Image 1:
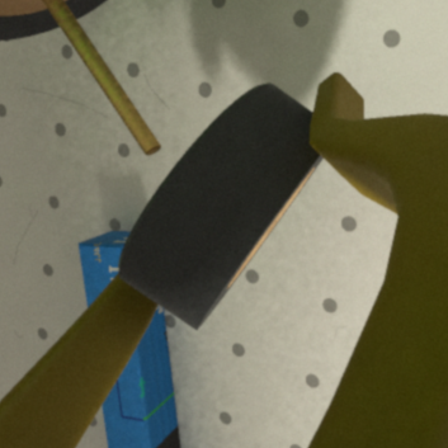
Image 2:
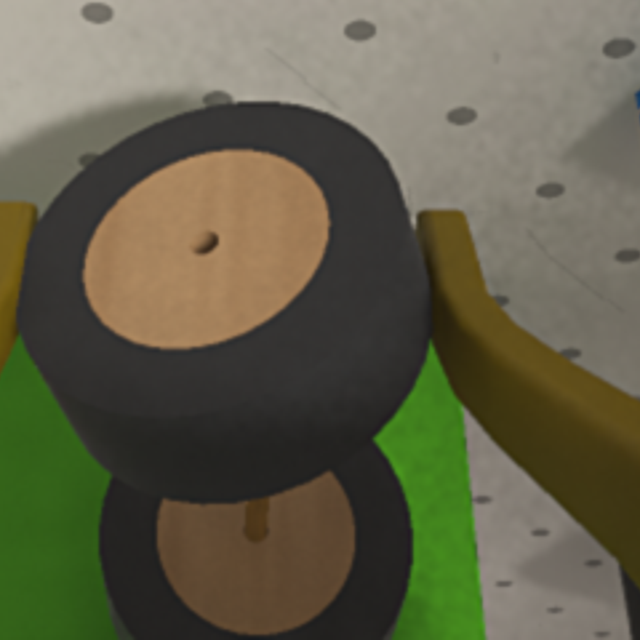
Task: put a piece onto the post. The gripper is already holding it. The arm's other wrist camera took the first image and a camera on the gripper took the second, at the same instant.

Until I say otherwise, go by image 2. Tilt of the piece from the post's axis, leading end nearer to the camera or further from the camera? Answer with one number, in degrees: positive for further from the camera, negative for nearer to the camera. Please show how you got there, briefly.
Leading end at [245, 335]
10 mm back along its center line: [220, 278]
If it were straight, that would be at [247, 291]
The difference has a component of 14.3 px further from the camera
At about 8.15 px/mm, that's 14.3 / 8.15 = 1.8 mm
Its rear end leans asin(1.8 / 10) = 10° that way, so its leading end points nearer to the camera
Answer: -10
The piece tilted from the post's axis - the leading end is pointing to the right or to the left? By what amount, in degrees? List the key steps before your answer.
Leading end at [245, 335]
10 mm back along its center line: [220, 278]
If it were straight, that would be at [247, 291]
The difference has a component of 27.7 px to the left
At about 9.16 px/mm, that's 27.7 / 9.16 = 3.0 mm
Its rear end leans asin(3.0 / 10) = 17° that way, so its leading end points to the right
Answer: 17° right
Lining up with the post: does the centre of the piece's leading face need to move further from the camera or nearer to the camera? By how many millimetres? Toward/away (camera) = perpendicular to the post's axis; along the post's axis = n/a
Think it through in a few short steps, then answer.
Image 2: leading end at [245, 335], post at [264, 401]
Image 1: leading end at [201, 177], post at [154, 151]
Let g be the gap along the axis, d the offset away from image 2's camera, and s the offset to the right in image 2
s ≈ -2.6 mm
In image 2 it looks 7.1 mm out along the axis: 0.42 g + 0.91 d + 0.02 s = 7.1
In image 1 it looks 8.3 mm out along the axis: 0.96 g + 0.22 d + 0.16 s = 8.3
Solving: g = 8.1 mm, d = 4.1 mm
Answer: 4.1 mm nearer
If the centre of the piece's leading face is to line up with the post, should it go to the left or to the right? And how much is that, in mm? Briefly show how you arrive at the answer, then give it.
Leading end at [245, 335], post at [264, 401]
Gap along the axis ≈ 8.1 mm
Pushed straight on, it lands at [244, 367]
Its miss has a component of 22.0 px to the left
Scale that way ≈ 8.54 px/mm
Offset = 22.0 / 8.54 = 2.6 mm
Answer: 2.6 mm right
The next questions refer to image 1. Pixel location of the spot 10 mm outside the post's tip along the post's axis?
[184, 197]
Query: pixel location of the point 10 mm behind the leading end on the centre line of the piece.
[246, 208]
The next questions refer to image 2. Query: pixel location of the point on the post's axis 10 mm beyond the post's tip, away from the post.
[266, 362]
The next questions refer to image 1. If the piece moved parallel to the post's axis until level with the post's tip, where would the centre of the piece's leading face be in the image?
[177, 141]
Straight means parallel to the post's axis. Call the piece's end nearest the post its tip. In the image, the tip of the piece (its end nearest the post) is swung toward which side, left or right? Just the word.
left
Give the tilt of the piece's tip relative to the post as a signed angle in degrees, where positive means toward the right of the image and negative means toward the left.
-20°
